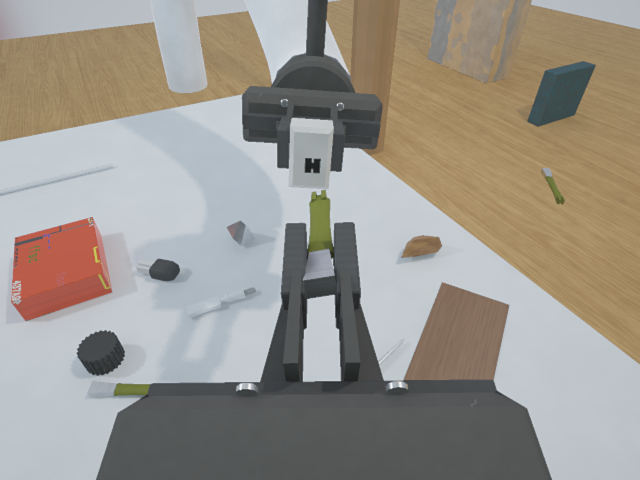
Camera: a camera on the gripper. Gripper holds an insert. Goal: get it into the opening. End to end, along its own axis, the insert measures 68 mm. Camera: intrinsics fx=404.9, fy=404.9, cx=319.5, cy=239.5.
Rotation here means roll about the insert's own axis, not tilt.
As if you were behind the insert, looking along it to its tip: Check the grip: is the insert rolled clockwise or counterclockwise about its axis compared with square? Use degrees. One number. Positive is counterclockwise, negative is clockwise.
10
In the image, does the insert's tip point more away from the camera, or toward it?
Away
